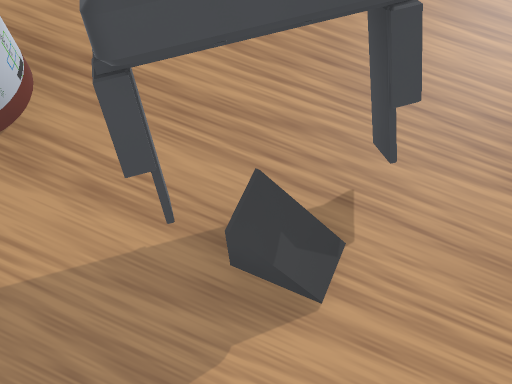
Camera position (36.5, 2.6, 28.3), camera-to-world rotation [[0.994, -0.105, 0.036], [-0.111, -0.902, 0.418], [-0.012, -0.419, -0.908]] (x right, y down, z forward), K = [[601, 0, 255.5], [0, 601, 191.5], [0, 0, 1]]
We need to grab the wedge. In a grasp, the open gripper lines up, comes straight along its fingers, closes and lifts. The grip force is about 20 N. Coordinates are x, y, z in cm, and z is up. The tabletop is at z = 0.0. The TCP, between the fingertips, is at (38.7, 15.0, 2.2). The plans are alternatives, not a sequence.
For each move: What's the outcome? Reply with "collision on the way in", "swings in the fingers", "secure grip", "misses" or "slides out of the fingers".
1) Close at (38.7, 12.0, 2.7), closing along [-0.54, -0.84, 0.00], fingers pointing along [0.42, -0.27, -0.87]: secure grip
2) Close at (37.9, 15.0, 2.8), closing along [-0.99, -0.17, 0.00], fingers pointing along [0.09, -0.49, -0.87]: slides out of the fingers
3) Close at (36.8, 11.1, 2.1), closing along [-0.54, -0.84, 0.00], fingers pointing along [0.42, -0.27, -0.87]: secure grip
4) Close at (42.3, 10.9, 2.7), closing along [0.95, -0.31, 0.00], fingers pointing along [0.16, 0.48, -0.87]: collision on the way in
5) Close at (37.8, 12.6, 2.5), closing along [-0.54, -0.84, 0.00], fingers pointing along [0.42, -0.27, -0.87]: secure grip
